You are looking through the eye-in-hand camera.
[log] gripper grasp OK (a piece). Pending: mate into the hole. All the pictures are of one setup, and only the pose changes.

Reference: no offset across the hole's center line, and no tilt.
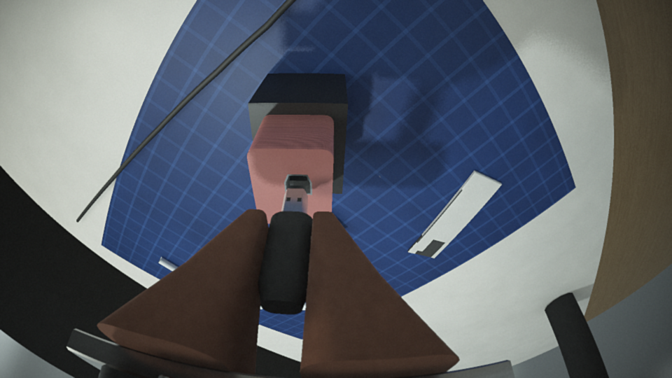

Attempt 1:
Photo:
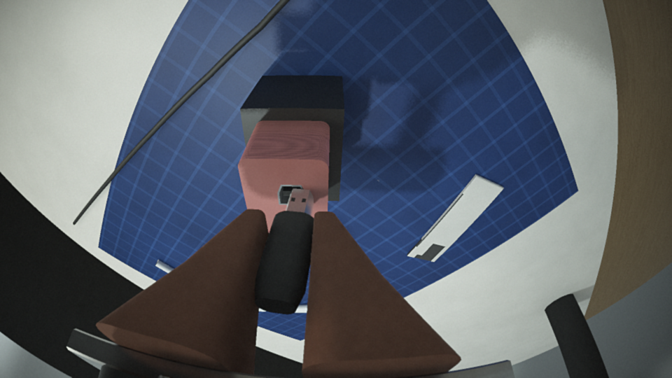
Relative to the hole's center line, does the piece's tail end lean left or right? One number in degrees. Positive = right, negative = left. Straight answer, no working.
-5
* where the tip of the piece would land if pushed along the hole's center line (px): (302, 196)
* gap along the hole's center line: 0.5 mm

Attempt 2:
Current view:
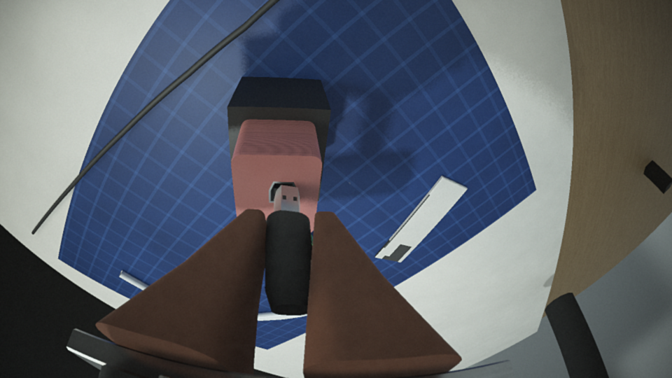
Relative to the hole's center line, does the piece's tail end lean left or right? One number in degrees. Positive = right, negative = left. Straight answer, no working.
0
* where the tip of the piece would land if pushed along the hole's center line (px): (287, 190)
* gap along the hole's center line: 1.4 mm

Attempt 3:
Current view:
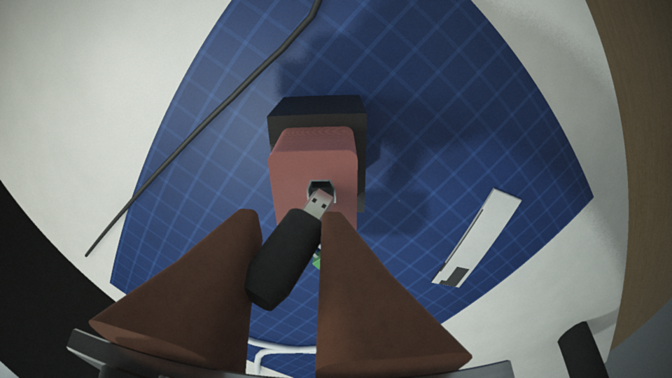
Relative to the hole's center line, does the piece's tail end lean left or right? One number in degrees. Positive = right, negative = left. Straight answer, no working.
-22
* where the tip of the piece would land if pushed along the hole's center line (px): (323, 195)
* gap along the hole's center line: 2.7 mm

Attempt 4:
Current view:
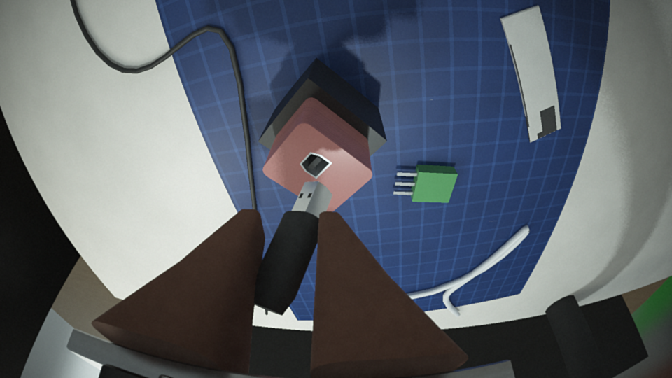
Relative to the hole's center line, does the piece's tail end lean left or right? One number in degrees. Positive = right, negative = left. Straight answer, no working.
-14
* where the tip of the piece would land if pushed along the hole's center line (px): (321, 157)
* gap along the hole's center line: 18.9 mm

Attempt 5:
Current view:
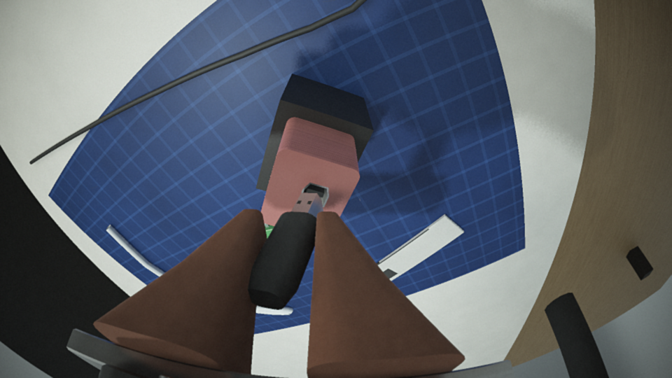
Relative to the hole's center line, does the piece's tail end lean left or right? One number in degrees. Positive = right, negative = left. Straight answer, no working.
-14
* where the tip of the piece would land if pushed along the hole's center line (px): (311, 190)
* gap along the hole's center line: 5.9 mm

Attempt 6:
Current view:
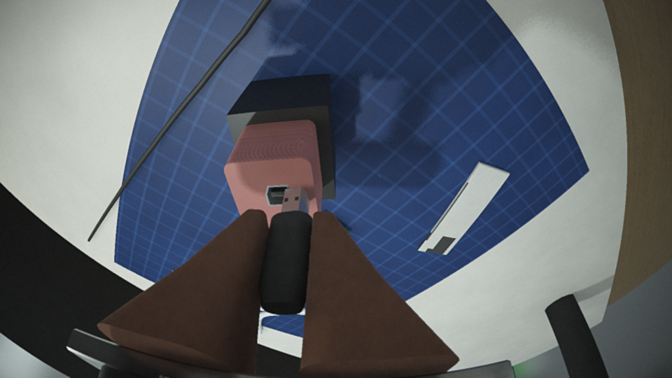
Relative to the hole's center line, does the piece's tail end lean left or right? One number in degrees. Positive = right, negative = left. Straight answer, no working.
0
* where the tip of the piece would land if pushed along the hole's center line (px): (296, 195)
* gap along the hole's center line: 0.2 mm

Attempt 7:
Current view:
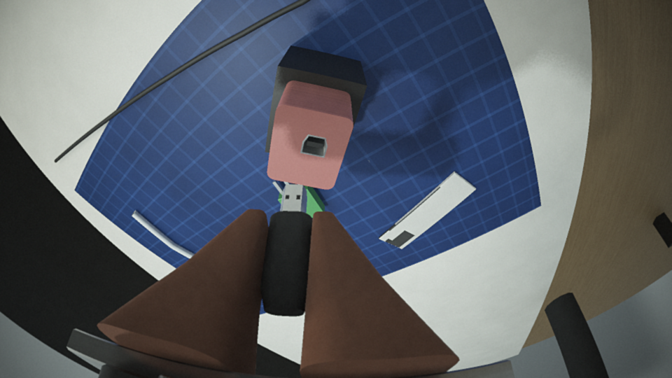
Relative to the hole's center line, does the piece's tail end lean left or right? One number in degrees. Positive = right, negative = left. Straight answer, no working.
2
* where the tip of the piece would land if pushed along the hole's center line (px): (301, 152)
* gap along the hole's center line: 23.5 mm
